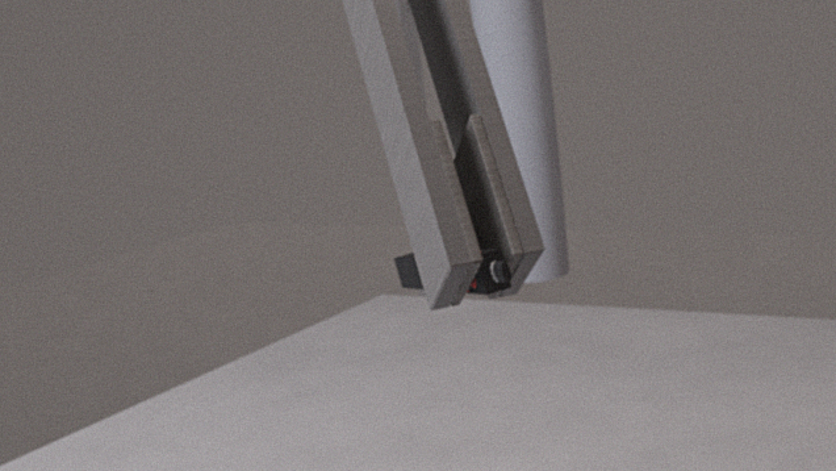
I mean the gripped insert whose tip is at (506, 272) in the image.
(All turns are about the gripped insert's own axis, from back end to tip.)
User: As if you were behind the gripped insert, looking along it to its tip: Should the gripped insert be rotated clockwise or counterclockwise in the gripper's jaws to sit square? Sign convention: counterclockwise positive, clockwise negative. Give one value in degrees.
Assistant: +6

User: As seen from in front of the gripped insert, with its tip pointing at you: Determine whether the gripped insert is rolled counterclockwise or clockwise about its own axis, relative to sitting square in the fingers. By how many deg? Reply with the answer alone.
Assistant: Counterclockwise, 6 deg

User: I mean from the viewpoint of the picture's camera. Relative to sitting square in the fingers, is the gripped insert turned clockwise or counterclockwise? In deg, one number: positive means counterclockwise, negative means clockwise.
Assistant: +6
